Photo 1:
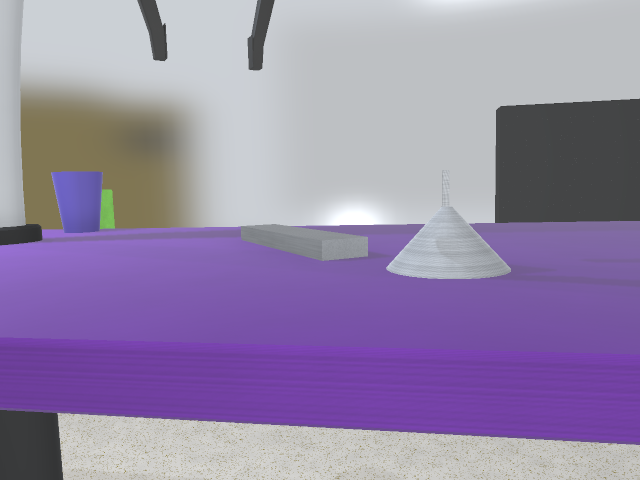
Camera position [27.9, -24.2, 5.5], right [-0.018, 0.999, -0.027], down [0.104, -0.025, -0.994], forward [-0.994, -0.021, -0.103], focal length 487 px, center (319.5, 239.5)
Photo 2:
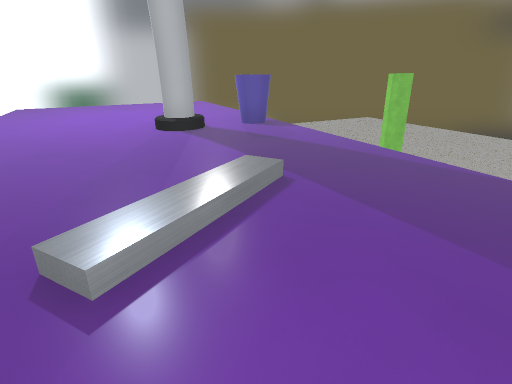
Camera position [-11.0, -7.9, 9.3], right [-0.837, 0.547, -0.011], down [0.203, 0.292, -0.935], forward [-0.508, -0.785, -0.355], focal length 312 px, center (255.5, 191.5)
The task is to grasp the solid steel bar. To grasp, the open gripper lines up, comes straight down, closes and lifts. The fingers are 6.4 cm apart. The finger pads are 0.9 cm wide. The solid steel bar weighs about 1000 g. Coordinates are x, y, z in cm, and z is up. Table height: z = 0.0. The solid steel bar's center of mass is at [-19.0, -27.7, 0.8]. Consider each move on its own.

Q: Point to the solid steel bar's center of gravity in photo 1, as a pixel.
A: [293, 238]

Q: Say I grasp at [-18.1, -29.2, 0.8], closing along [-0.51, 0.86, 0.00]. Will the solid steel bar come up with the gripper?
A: No

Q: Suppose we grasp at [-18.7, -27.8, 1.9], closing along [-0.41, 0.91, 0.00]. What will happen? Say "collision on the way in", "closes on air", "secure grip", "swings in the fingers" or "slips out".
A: closes on air

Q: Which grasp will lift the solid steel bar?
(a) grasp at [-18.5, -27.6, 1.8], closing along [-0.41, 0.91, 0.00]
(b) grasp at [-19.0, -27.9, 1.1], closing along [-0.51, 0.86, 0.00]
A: (b)

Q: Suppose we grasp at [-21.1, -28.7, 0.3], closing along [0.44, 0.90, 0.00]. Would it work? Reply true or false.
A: false

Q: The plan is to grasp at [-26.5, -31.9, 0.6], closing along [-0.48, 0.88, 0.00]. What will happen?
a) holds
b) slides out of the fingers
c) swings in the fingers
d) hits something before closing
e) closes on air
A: c

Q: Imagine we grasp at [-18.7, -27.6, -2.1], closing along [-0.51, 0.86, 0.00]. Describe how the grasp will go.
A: A finger hits the table on the way in.
